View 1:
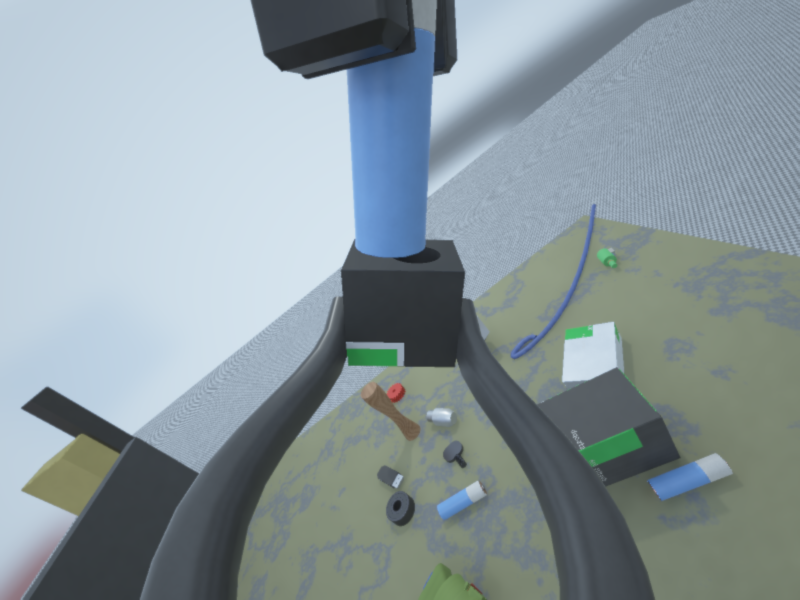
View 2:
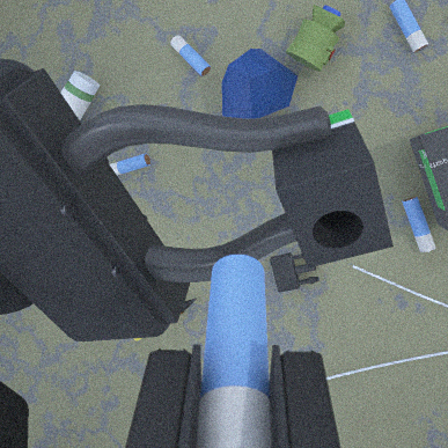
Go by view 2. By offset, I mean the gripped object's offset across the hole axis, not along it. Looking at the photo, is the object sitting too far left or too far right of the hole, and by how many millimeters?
Too far left, 29.5 mm
